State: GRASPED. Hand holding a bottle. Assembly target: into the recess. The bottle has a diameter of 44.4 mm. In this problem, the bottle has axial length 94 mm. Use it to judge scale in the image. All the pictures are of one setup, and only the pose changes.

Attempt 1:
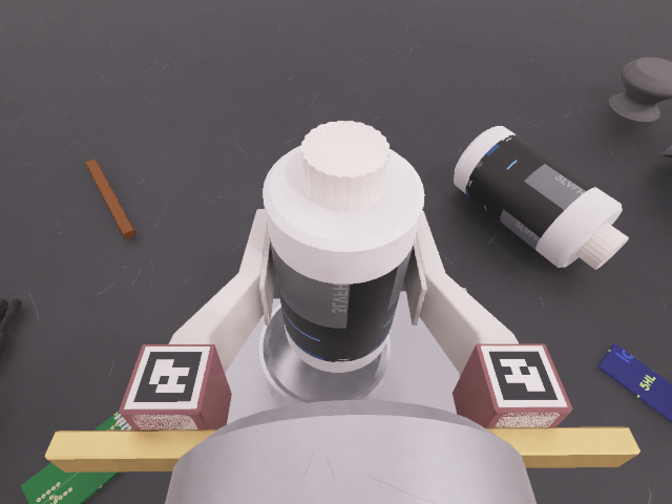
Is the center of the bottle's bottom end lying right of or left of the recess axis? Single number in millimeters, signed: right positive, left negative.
+5
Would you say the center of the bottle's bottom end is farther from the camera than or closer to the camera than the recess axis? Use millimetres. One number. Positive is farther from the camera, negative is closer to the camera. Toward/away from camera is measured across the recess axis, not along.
+6
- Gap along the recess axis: 5 mm

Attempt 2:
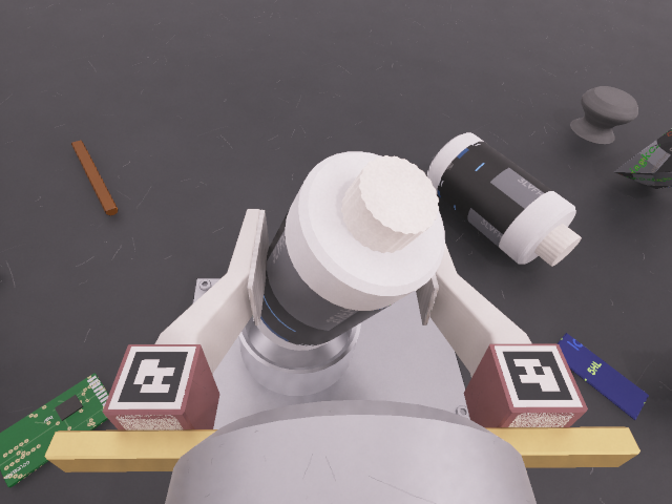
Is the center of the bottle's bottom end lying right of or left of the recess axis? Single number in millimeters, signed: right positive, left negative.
-1
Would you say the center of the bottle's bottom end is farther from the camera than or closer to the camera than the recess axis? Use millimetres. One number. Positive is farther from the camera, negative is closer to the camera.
+3
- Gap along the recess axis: 7 mm

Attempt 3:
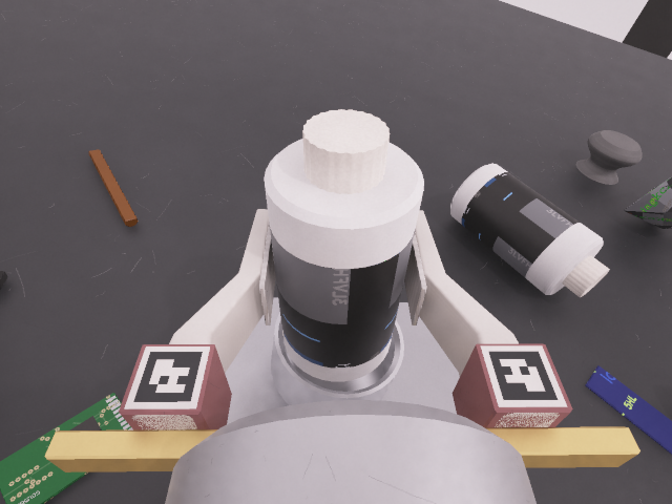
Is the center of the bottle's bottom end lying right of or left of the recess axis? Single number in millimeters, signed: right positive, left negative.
-1
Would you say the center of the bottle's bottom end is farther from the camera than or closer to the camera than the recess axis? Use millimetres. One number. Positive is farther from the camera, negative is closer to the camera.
-3
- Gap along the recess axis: 4 mm

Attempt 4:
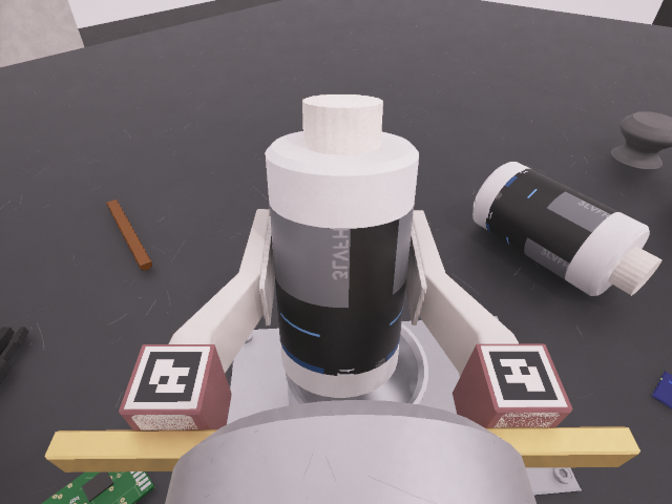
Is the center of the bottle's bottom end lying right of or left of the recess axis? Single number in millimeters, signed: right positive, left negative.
-7
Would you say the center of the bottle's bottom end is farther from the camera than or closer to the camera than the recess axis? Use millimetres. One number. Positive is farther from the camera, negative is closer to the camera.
-1
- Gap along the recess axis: 4 mm

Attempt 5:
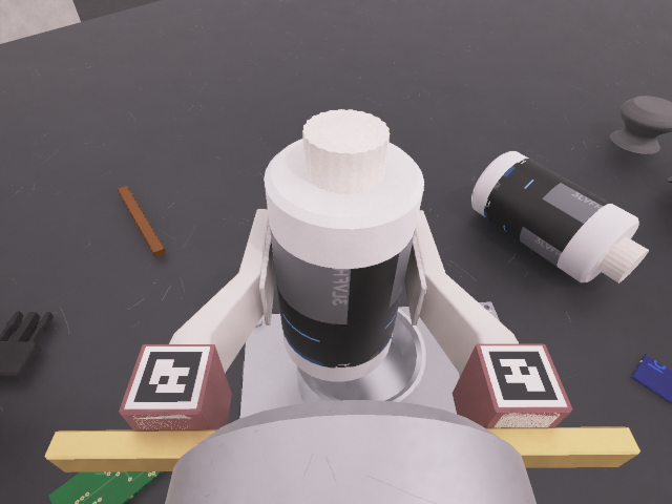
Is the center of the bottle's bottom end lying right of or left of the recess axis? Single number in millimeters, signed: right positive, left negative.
-10
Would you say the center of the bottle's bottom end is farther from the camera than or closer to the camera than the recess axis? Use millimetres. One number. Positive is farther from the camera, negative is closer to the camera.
0
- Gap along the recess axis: 8 mm

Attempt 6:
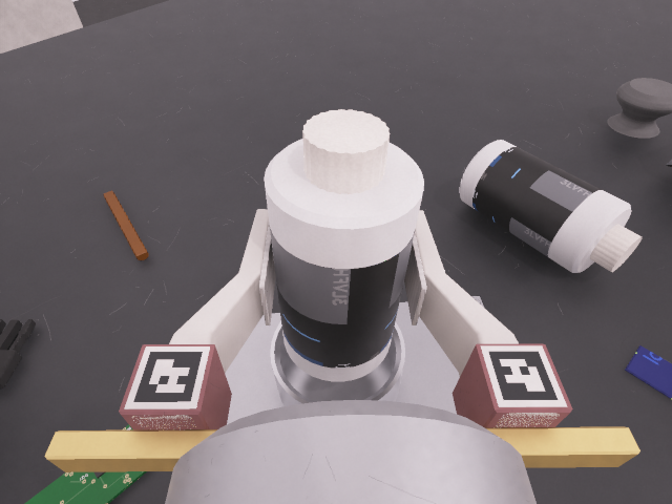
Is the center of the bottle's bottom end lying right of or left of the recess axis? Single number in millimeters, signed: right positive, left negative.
0
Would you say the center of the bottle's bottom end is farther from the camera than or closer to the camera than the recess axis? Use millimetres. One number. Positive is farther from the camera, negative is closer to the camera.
+3
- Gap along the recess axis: 4 mm
